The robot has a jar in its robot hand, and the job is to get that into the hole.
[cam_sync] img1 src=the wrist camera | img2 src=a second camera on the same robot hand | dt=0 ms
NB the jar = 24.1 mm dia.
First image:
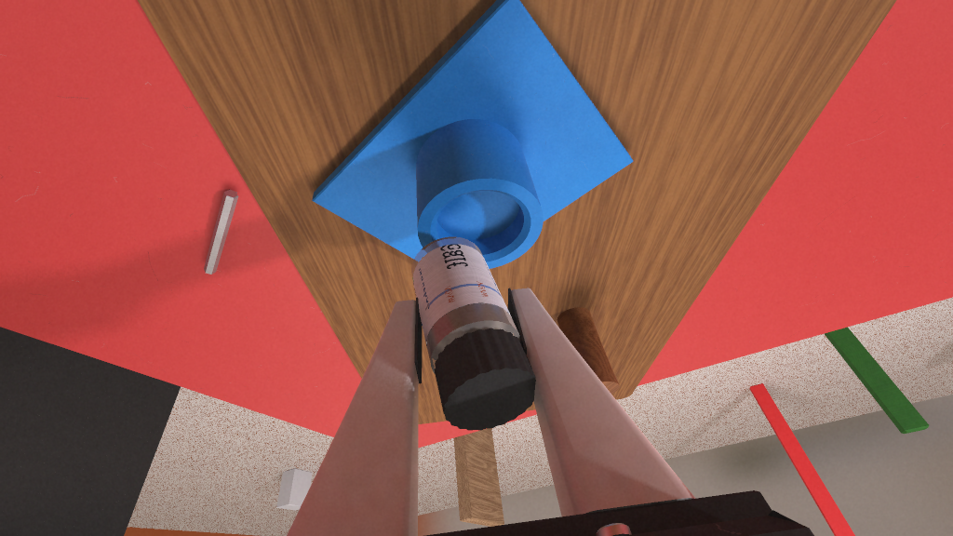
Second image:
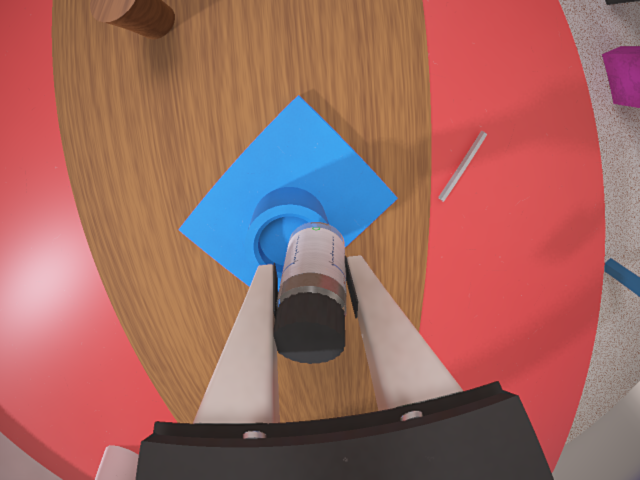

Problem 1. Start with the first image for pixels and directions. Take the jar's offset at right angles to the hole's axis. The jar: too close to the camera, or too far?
Too far
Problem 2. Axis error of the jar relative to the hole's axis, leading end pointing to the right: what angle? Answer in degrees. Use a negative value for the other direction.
-9.0
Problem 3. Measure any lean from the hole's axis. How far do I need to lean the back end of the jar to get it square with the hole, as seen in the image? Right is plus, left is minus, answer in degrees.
-9.0°
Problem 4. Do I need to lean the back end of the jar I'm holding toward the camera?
No.
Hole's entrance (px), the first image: [481, 229]
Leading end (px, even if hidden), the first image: [446, 264]
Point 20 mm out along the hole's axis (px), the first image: [488, 275]
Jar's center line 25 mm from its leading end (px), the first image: [464, 315]
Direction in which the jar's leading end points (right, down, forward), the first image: [-0.25, -0.59, 0.76]
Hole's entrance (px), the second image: [289, 248]
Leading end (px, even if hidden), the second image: [317, 242]
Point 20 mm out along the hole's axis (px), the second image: [289, 268]
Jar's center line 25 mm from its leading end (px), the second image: [313, 281]
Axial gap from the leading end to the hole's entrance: 9.1 mm
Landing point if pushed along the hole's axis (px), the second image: [315, 234]
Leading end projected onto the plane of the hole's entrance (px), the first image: [445, 244]
